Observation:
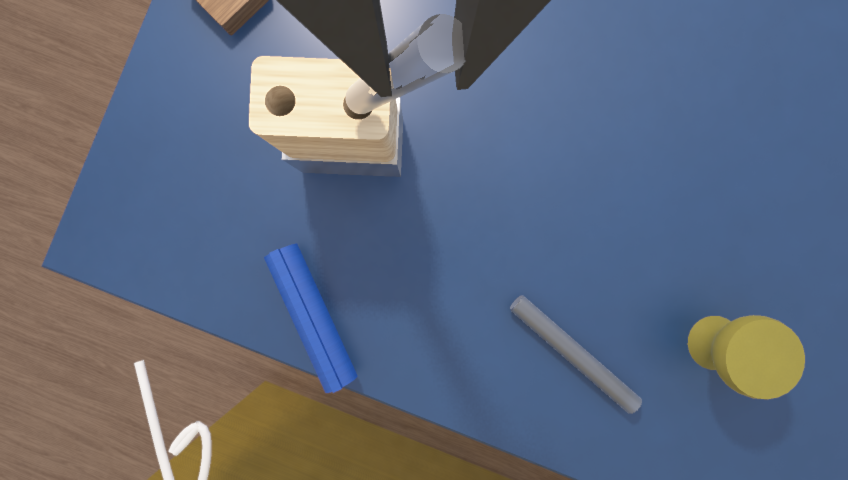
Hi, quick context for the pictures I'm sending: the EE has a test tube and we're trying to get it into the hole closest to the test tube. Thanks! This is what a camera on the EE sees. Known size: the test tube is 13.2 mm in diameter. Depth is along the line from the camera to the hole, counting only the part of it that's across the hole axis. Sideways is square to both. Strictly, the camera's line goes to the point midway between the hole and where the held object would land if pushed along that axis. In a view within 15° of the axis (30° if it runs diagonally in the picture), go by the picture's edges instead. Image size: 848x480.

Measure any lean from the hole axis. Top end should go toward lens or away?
away
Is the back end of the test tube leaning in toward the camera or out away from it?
toward
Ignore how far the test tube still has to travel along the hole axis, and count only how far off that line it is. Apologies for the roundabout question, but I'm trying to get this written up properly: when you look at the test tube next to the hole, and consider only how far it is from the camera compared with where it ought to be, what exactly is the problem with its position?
It's too close to the camera
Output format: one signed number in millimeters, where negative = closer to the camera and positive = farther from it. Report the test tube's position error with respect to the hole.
-1.5
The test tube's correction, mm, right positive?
-1.6 mm
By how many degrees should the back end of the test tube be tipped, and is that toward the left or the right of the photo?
13°, toward the left.
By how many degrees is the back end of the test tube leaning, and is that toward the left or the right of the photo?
13°, toward the right.
